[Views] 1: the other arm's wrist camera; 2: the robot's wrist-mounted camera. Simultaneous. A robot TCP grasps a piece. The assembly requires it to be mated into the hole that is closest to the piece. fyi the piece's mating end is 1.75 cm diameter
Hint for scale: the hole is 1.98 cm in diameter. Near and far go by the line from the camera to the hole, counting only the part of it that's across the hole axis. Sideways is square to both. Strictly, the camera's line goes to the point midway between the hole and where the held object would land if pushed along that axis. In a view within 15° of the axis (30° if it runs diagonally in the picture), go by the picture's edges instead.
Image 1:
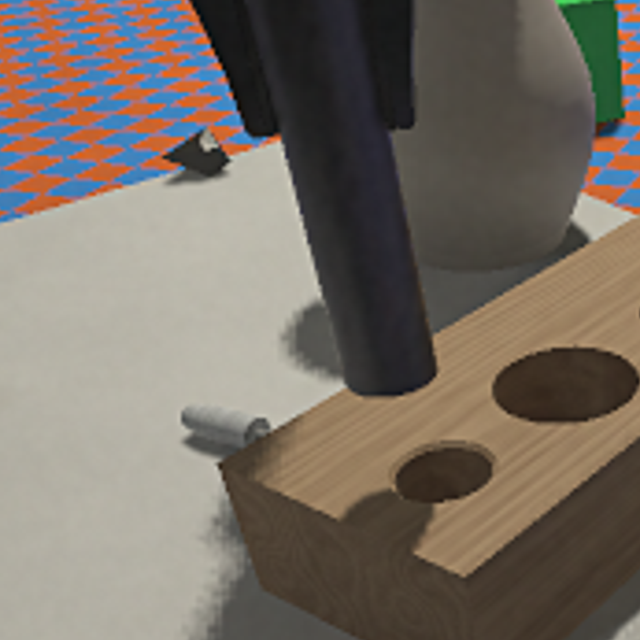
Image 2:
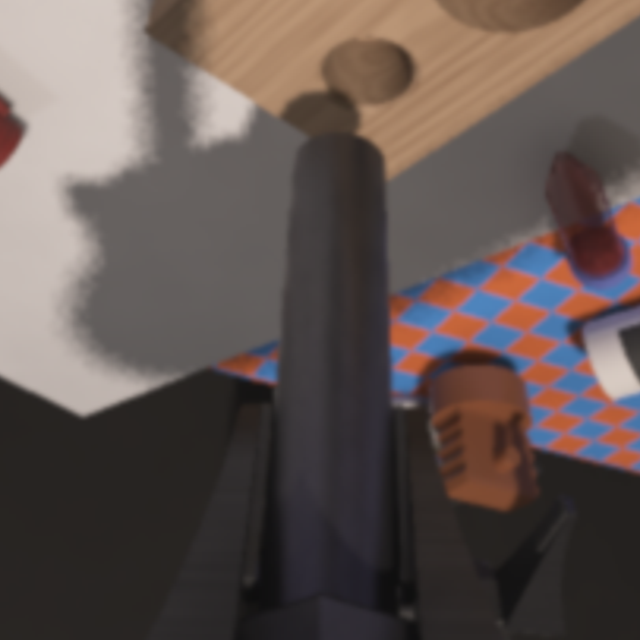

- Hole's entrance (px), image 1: (443, 470)
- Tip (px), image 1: (391, 374)
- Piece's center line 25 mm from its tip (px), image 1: (363, 254)
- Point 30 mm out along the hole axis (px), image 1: (416, 342)
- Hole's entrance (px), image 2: (368, 76)
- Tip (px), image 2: (339, 163)
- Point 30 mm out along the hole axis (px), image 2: (369, 188)
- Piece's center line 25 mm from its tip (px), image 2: (336, 279)
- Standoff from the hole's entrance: 23.9 mm
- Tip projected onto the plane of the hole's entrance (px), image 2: (341, 77)
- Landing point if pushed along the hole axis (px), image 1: (414, 474)
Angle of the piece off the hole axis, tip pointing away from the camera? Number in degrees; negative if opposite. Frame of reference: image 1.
0
